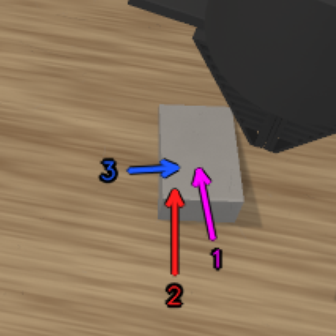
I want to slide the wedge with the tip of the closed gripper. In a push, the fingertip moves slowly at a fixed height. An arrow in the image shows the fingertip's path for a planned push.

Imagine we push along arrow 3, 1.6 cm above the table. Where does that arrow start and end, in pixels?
From (130, 170) to (176, 167)

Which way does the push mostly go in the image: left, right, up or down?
right

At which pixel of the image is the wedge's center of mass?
(198, 171)

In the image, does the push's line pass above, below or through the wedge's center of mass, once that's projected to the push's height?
Through it

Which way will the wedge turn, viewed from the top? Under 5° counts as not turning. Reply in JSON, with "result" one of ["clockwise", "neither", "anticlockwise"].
{"result": "neither"}
